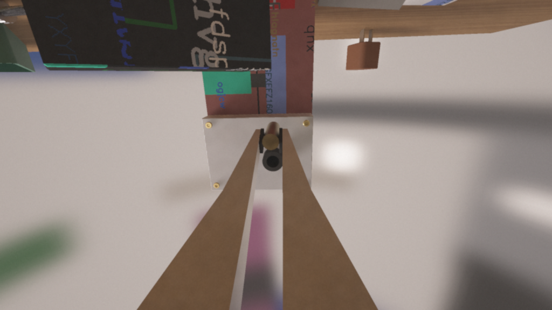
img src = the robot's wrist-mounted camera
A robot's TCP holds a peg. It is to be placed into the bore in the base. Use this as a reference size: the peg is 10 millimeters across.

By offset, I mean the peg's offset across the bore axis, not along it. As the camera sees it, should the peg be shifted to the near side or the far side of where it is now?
the far side
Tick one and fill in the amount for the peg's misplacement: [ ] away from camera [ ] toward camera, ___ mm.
Toward camera, 27.4 mm
